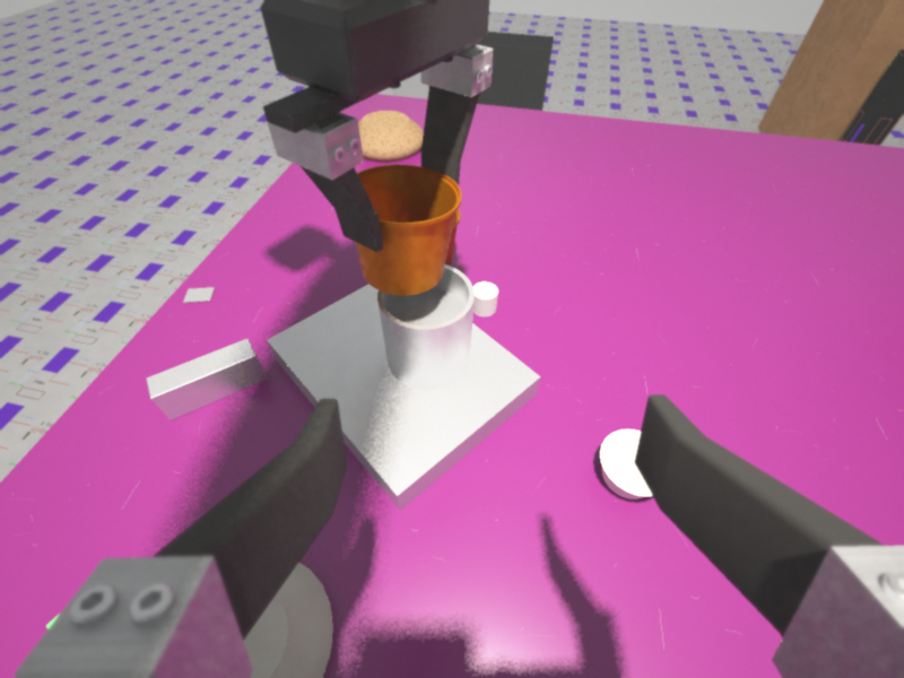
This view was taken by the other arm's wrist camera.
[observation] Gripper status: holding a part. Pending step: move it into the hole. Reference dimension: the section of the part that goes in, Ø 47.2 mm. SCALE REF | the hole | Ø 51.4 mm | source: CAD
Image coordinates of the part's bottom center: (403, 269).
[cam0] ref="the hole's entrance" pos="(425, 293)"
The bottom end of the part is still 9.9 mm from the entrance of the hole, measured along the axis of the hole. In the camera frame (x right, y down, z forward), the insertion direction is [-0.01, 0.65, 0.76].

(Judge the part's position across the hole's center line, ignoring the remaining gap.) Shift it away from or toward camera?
Toward

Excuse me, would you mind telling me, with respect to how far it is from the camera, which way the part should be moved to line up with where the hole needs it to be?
Nearer the camera

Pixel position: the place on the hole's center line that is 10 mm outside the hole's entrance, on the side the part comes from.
(425, 280)

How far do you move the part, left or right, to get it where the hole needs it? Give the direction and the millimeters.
12 mm right

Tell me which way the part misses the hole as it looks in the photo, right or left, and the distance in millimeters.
Left, 12 millimeters

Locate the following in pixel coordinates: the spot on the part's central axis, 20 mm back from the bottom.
(402, 240)

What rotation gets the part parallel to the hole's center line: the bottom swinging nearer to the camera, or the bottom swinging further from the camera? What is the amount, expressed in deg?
Further, 2.9 deg

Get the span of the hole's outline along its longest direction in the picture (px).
87 px

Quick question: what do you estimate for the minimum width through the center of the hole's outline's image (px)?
60 px

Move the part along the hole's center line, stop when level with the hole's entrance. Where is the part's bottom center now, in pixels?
(404, 281)

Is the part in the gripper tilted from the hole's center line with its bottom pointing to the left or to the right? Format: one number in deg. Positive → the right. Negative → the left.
-4.0

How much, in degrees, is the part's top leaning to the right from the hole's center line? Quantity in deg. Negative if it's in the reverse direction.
4.0
